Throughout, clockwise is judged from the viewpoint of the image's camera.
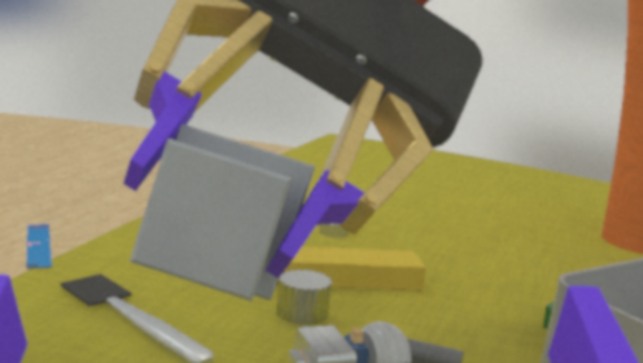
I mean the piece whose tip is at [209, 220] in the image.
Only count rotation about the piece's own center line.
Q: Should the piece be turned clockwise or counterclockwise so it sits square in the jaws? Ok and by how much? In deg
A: 13 deg clockwise
